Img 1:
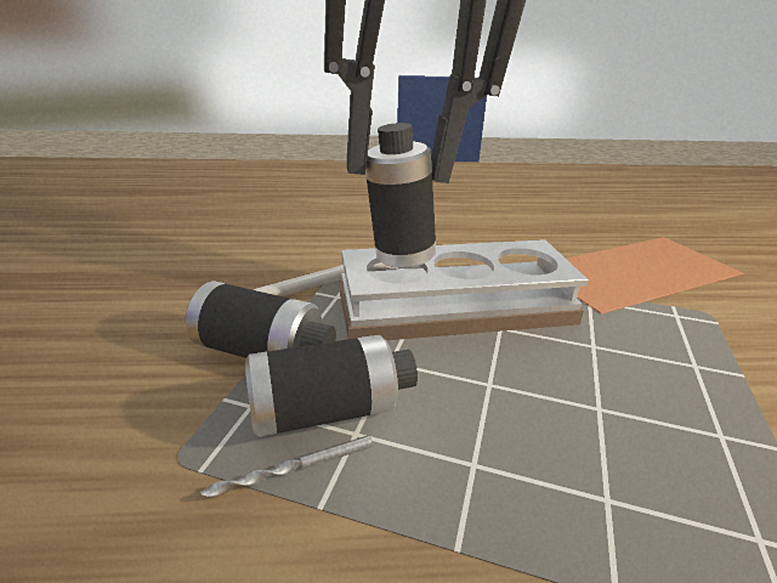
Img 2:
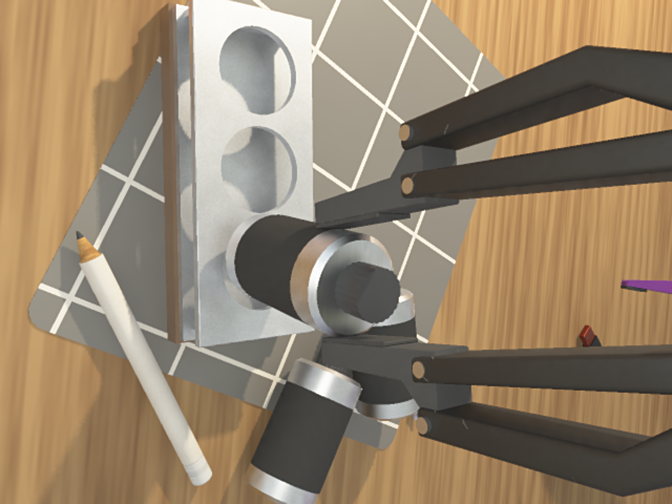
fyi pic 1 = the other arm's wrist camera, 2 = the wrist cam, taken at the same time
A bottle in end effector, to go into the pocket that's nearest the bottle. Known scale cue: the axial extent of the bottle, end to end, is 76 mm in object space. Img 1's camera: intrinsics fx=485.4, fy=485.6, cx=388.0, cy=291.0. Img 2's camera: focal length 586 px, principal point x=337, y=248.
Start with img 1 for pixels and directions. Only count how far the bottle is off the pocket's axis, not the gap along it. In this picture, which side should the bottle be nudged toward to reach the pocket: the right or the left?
It should be nudged toward the left.
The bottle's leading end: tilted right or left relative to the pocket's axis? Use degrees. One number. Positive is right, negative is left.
7.5
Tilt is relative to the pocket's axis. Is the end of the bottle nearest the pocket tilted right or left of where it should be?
right
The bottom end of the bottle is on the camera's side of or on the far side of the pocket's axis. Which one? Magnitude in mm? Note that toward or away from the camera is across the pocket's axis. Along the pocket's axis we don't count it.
far side, 4 mm
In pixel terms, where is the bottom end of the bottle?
x=406, y=255
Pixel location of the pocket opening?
x=397, y=268
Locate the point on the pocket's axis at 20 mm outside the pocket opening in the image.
x=398, y=238
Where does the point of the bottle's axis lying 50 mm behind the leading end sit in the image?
x=399, y=175
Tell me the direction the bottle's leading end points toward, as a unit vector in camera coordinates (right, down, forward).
[0.10, 0.85, 0.52]
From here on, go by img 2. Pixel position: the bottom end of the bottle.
x=263, y=254
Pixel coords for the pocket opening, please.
x=262, y=267
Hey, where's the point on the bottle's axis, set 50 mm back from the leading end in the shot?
x=331, y=279
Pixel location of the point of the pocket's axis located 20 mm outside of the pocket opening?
x=286, y=270
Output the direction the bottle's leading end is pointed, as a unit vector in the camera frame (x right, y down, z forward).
[-0.59, -0.17, 0.79]
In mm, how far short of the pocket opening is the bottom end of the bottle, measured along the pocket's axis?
7 mm
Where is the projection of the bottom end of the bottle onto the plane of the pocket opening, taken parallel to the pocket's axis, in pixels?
x=255, y=254
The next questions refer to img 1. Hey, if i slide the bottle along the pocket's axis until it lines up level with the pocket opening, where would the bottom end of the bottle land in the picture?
x=405, y=265
